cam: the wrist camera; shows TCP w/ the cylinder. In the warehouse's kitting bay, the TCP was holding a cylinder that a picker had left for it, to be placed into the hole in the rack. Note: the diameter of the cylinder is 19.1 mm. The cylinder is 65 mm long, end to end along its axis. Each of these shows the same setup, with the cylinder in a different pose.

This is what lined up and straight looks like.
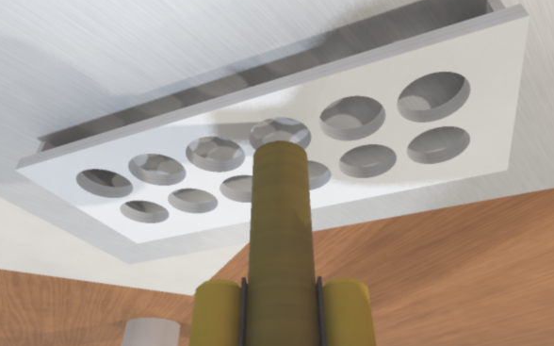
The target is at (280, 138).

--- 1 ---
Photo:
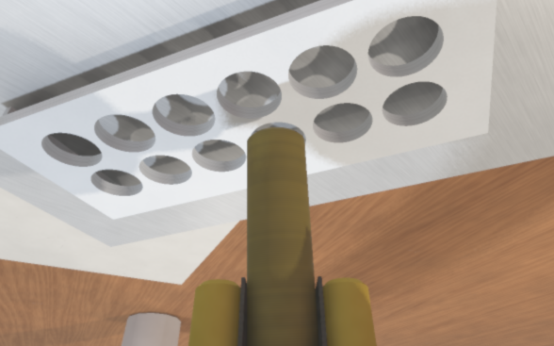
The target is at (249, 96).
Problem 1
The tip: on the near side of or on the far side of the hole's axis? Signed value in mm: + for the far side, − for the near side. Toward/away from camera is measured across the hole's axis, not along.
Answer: 2.5

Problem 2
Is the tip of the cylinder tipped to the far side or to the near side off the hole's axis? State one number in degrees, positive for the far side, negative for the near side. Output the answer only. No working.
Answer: -12.9

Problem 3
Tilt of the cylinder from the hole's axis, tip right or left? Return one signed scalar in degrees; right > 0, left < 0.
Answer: -1.9

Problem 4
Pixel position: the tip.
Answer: (275, 139)

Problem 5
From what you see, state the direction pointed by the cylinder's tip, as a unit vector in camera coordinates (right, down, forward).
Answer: [-0.04, -0.91, 0.42]

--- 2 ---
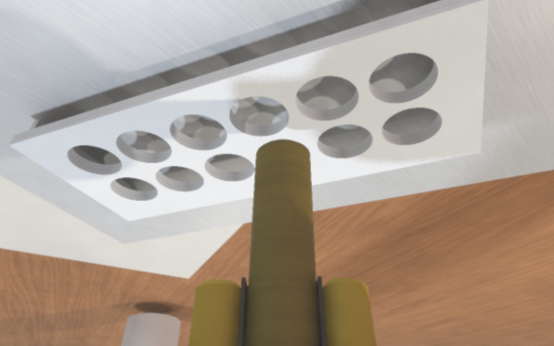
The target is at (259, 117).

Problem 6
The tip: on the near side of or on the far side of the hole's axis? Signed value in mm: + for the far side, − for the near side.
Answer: -1.6

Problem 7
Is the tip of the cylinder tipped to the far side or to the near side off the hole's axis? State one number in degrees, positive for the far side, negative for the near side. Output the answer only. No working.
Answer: 0.0

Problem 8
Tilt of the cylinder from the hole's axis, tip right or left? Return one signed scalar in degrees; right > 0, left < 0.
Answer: 0.0

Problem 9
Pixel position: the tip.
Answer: (283, 153)

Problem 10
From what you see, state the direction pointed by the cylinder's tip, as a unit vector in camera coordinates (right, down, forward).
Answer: [0.01, -0.80, 0.60]

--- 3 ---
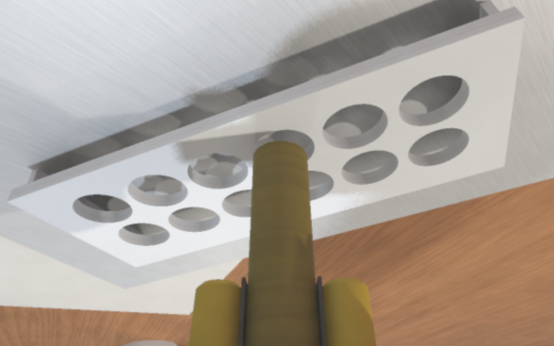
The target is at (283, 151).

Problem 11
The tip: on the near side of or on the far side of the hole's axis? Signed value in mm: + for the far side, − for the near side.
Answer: -2.1

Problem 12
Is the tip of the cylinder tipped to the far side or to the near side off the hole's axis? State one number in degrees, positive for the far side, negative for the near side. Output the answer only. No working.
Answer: -0.9

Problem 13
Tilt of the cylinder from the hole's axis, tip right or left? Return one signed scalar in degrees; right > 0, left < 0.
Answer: 4.9

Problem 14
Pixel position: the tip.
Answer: (280, 155)

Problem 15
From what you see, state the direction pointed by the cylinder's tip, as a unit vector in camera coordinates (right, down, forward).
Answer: [-0.01, -0.79, 0.61]

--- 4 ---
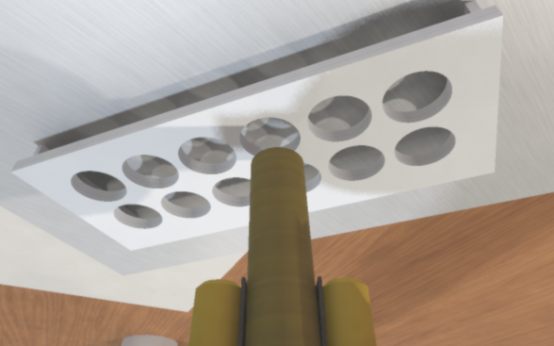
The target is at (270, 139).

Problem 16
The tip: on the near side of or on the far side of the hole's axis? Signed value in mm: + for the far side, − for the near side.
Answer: 1.7

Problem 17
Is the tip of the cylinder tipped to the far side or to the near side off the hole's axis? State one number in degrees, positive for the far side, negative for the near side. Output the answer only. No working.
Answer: 2.0

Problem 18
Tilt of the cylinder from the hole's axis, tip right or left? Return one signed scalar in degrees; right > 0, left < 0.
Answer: -1.1

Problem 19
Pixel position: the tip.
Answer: (277, 163)

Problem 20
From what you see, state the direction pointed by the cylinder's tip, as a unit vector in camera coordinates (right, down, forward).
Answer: [-0.03, -0.73, 0.68]

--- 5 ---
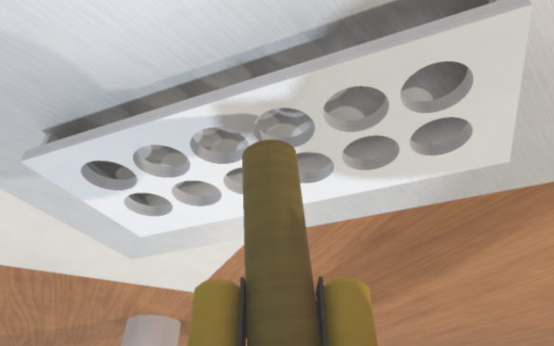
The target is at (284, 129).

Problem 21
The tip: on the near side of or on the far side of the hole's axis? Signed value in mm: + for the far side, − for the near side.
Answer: 0.3

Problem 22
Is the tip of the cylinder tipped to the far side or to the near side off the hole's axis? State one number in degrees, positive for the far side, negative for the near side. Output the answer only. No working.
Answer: -1.3

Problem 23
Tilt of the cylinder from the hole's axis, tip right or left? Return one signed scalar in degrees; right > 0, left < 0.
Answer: -4.1

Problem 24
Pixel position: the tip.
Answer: (269, 154)

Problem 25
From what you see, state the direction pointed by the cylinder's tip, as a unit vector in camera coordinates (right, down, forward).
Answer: [-0.08, -0.80, 0.59]

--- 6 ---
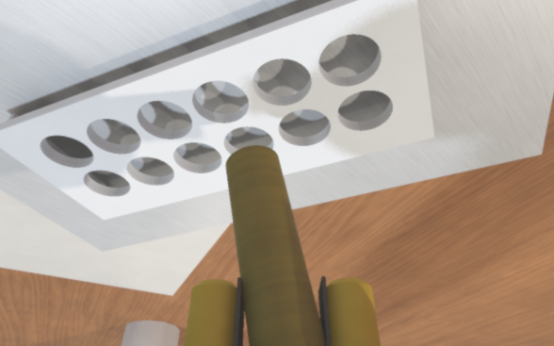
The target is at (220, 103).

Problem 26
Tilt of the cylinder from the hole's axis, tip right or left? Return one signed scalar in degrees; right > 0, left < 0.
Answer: -10.8

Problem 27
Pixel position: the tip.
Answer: (251, 161)

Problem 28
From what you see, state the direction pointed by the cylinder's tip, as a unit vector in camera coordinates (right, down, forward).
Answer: [-0.20, -0.75, 0.63]

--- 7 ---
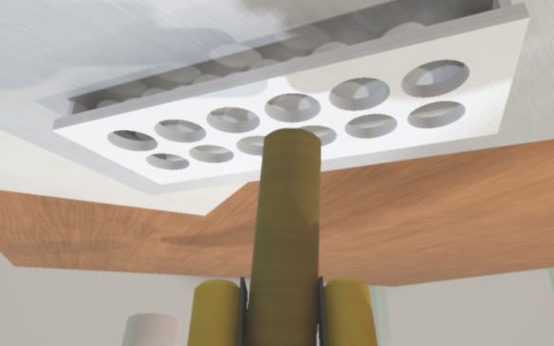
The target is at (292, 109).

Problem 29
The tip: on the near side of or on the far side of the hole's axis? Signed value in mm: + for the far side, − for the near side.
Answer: -19.0

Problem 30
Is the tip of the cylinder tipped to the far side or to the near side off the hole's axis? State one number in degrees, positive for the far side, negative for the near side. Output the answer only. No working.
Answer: 0.5

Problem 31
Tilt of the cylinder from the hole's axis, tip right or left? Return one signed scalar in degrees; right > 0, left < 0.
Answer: 3.8

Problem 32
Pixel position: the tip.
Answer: (292, 139)

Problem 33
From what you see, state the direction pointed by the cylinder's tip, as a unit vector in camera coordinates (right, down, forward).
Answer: [0.07, -0.90, 0.42]
